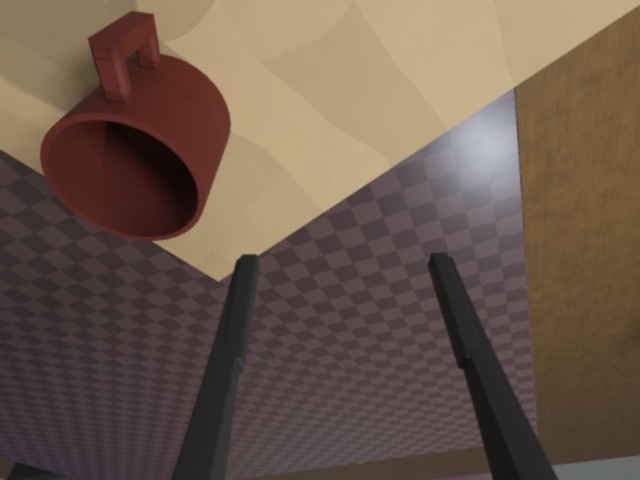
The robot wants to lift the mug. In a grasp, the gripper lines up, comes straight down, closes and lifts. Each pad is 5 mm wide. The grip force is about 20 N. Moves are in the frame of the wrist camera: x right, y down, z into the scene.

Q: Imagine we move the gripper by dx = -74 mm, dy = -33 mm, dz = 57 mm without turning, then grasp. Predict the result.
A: The fingers miss it, and close on air.

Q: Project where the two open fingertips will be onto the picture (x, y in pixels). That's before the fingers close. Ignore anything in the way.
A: (144, 195) and (264, 194)

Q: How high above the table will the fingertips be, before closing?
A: 89 mm

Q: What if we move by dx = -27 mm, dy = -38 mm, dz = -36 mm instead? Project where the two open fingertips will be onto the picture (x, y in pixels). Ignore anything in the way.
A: (146, 139) and (373, 137)

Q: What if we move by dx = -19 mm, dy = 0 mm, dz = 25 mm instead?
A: (227, 257) and (371, 256)

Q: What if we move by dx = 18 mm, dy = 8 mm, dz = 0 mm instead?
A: (305, 280) and (475, 279)

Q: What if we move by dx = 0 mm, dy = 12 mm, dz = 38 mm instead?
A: (272, 279) and (405, 278)
